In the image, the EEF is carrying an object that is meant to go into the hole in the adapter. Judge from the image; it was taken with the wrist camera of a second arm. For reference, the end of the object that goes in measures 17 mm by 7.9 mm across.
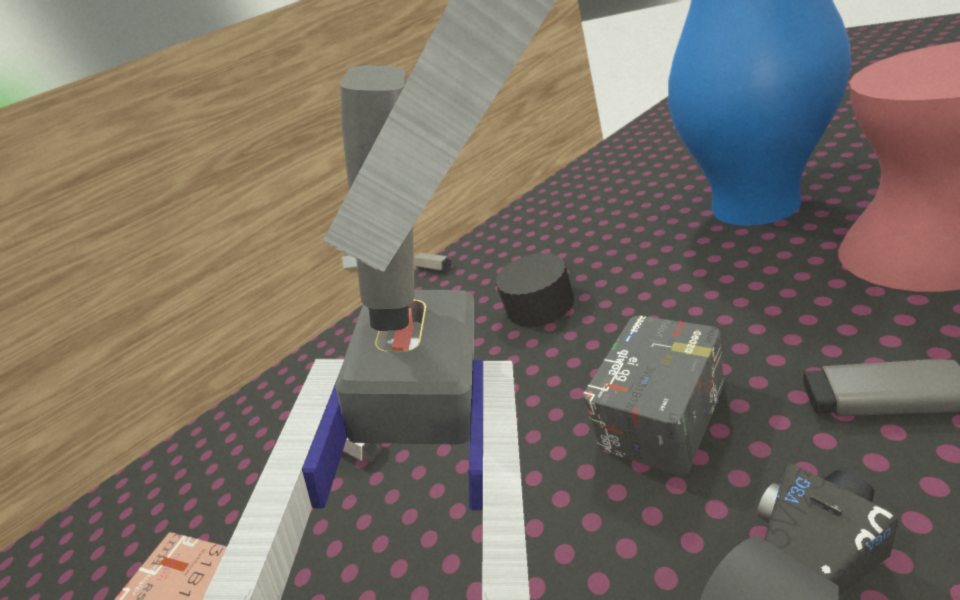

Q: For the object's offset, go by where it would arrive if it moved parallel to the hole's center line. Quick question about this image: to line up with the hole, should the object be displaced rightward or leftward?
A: It should be displaced rightward.
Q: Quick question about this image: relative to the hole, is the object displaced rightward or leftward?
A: It's displaced leftward.
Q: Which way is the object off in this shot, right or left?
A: It's off to the left.
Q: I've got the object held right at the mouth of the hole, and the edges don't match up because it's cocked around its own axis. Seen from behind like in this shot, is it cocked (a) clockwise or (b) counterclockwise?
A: b
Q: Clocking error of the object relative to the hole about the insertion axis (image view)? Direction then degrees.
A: CCW 7 deg
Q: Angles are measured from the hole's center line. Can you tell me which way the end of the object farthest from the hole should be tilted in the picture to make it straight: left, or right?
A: Left
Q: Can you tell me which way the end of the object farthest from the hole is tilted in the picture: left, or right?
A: Right
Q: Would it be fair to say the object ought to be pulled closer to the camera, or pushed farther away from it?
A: pulled
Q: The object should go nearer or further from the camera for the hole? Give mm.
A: Nearer, 2.6 mm.
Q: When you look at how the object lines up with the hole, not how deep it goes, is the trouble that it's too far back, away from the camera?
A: Yes
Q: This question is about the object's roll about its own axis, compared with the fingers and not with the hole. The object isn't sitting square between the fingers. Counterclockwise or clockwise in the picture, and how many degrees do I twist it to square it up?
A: Clockwise, 7°
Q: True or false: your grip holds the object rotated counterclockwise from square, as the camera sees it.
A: True
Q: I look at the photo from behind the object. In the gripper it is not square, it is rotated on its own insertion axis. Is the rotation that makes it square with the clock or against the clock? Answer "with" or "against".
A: with
